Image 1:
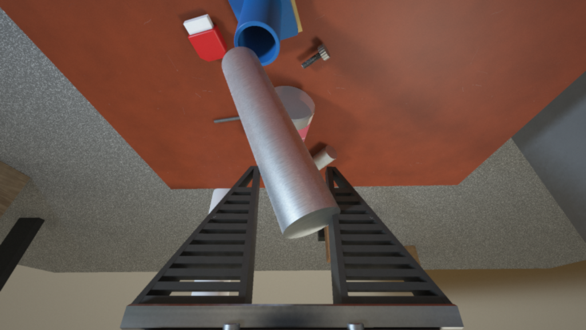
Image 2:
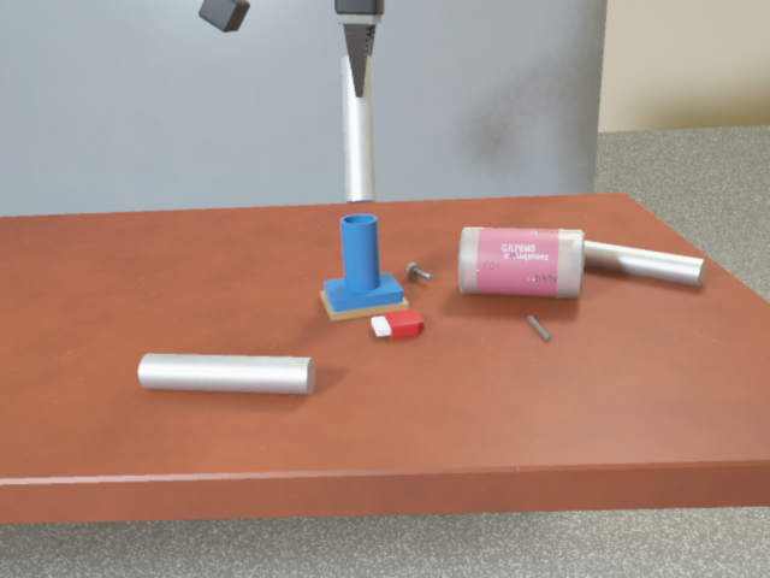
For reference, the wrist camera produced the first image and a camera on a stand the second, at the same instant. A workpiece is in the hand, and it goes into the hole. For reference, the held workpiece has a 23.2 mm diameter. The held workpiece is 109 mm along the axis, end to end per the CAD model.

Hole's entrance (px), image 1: (257, 45)
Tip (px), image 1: (240, 65)
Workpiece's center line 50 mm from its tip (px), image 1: (264, 118)
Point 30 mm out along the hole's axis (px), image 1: (252, 73)
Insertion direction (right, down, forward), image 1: [0.00, -0.82, 0.57]
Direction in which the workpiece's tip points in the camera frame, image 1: [-0.36, -0.76, 0.53]
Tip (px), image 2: (360, 201)
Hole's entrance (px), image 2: (358, 219)
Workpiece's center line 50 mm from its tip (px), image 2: (358, 136)
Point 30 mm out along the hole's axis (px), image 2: (356, 181)
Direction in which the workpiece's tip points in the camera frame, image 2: [0.03, 1.00, 0.01]
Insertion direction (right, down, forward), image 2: [0.04, 0.93, 0.37]
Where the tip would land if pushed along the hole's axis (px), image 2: (362, 222)
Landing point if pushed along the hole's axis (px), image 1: (243, 50)
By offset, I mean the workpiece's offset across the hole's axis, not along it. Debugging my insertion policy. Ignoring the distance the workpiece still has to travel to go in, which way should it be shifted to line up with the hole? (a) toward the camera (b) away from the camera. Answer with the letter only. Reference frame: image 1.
a
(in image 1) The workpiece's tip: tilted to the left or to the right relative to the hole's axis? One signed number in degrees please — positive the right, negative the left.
-20
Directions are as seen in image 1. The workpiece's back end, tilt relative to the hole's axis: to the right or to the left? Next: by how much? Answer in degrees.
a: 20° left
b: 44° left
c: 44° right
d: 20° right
d
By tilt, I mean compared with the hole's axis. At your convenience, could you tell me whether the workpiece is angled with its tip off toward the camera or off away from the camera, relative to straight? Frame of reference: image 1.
Away
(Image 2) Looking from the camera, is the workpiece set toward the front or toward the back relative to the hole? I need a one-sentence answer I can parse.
It is set toward the front.
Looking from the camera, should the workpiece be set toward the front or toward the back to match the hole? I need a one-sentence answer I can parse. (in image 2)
It should be set toward the back.
